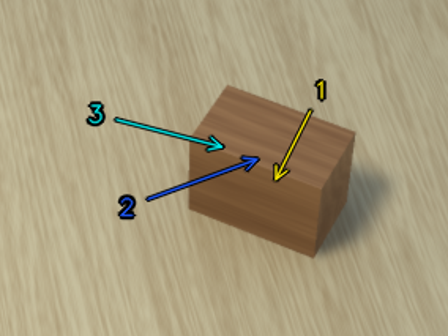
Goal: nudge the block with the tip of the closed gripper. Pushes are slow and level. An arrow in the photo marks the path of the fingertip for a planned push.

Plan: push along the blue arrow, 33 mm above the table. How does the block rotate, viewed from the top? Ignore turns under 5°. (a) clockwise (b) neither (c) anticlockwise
a
